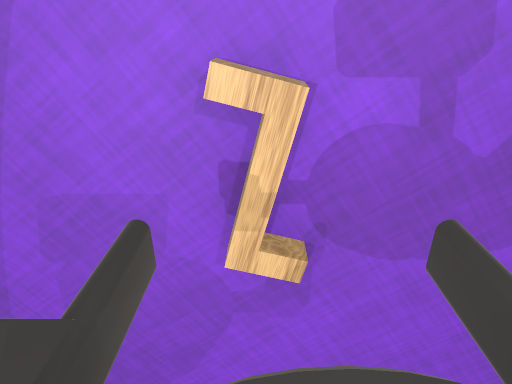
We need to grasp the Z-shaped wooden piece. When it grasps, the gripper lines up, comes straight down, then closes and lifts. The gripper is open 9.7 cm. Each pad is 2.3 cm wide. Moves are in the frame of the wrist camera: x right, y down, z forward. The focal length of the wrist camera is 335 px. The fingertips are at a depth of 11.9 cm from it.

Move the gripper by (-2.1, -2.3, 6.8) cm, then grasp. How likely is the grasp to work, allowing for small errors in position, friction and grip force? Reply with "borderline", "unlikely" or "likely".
likely

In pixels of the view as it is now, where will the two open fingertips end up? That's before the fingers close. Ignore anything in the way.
(153, 185) and (327, 185)

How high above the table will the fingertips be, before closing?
0.4 cm
